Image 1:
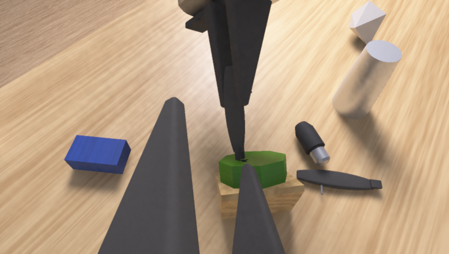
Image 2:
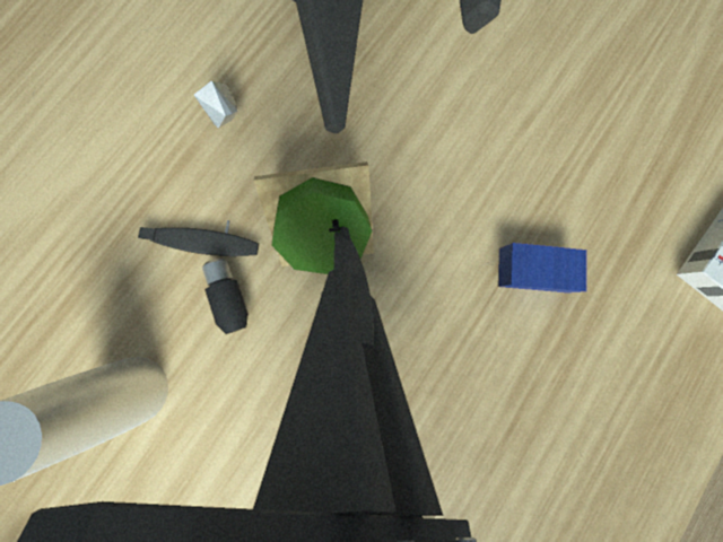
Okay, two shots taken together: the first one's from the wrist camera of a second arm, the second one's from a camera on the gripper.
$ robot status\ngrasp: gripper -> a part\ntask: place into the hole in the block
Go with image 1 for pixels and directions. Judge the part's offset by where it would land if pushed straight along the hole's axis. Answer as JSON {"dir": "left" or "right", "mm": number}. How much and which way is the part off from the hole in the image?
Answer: {"dir": "left", "mm": 3.3}
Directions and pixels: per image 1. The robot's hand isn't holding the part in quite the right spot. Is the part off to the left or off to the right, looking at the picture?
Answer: It's off to the left.
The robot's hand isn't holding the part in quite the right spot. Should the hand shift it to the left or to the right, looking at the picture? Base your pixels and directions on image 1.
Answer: It should shift it to the right.
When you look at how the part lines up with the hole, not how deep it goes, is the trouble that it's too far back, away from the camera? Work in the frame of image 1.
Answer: Yes
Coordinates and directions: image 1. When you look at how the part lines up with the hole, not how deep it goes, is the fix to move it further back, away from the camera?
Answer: No
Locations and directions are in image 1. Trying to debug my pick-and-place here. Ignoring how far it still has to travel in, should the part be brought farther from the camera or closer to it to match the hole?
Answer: Closer
